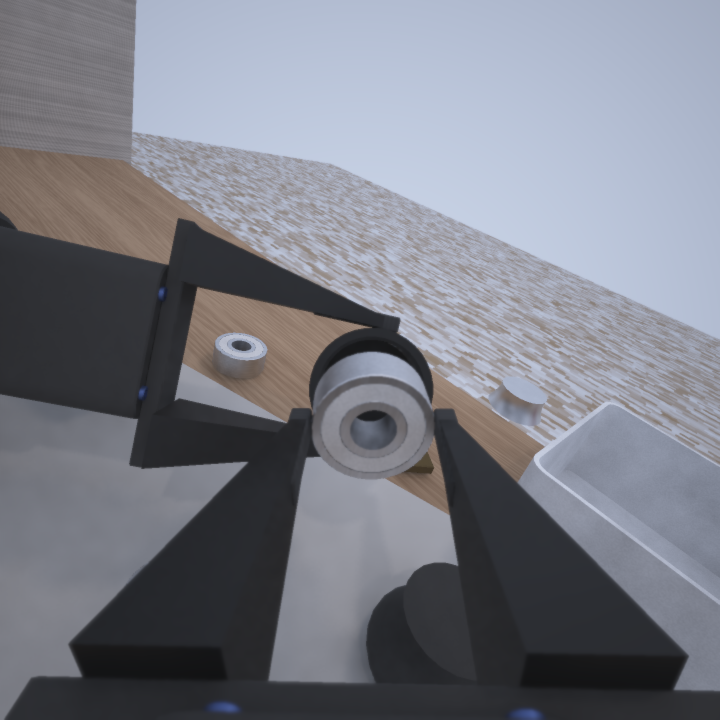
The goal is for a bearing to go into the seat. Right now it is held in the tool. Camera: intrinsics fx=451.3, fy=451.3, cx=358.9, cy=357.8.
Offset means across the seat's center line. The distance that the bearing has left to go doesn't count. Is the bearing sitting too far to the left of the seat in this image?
Yes

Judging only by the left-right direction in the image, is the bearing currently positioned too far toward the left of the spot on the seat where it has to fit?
Yes

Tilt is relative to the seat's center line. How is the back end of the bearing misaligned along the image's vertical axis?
Tilted down

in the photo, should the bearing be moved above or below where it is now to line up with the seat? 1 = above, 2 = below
1
